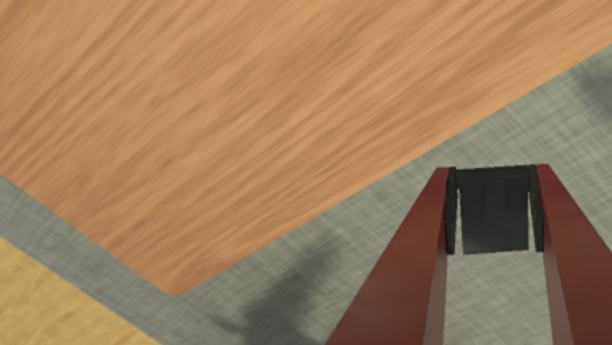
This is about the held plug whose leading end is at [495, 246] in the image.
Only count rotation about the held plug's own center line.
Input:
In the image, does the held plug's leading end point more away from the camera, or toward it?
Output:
Away
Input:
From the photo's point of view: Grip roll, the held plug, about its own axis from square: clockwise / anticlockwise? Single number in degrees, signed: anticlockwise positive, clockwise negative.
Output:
5
